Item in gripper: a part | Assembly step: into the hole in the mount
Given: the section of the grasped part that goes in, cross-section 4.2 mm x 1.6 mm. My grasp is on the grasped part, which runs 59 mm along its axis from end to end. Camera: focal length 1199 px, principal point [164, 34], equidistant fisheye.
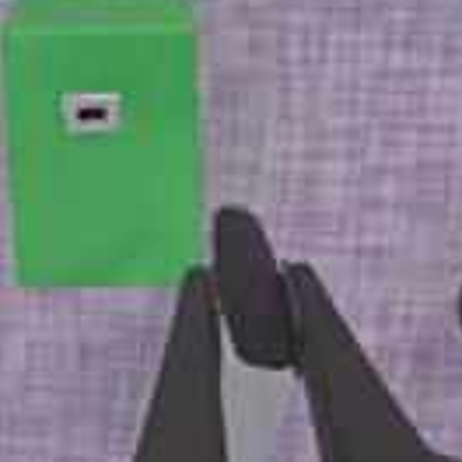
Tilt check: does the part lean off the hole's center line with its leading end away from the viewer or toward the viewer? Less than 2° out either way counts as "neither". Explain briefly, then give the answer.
If it were straight, the part would be seen about 23° from end-on
It's seen about 20° from end-on
Its tail end leans 23 - 20 = 3° toward the viewer, so its leading end points away from the viewer
=> away
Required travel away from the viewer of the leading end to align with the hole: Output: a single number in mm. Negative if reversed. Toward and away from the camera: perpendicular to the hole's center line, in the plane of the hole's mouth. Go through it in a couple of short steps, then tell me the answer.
Leading end at [234, 205], hole at [92, 114]
Gap along the axis ≈ 8.1 mm
Pushed straight in, it lands at [231, 188]
Its miss has a component of 77.8 px away from the viewer
Scale that way ≈ 5.24 px/mm
Offset = 77.8 / 5.24 = 14.8 mm
=> -14.8
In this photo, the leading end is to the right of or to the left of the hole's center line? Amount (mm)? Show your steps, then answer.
Leading end at [234, 205], hole at [92, 114]
Gap along the axis ≈ 8.1 mm
Pushed straight in, it lands at [231, 188]
Its miss has a component of 137.4 px to the right
Scale that way ≈ 5.59 px/mm
Offset = 137.4 / 5.59 = 24.6 mm
=> right, 24.6 mm
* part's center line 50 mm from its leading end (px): [259, 331]
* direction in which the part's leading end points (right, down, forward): [-0.01, -0.21, 0.98]
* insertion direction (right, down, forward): [-0.01, -0.25, 0.97]
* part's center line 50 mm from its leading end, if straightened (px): [258, 346]
